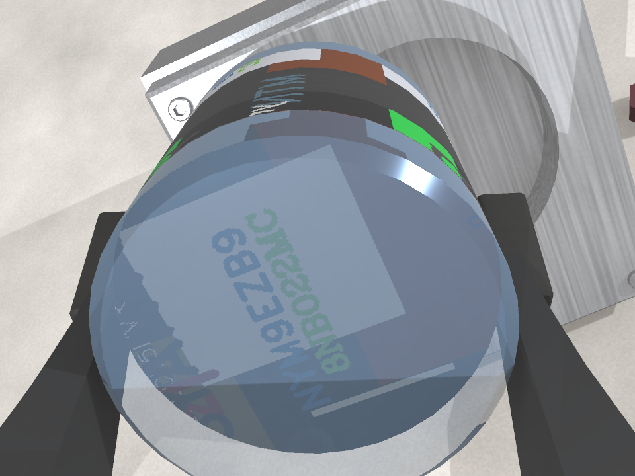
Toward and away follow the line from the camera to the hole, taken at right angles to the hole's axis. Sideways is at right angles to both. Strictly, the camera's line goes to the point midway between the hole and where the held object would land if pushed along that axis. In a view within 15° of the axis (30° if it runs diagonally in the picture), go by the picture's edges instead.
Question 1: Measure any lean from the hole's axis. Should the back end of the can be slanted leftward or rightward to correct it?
It should be slanted rightward.
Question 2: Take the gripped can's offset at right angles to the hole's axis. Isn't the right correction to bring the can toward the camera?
No
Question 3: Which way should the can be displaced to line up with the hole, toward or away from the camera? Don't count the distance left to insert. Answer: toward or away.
away
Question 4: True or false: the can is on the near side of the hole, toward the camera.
True
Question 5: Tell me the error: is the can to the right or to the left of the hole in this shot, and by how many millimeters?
To the left, 23.4 millimeters
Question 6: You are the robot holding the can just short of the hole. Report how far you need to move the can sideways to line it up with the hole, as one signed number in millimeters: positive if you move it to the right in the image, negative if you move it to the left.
+23.4 mm
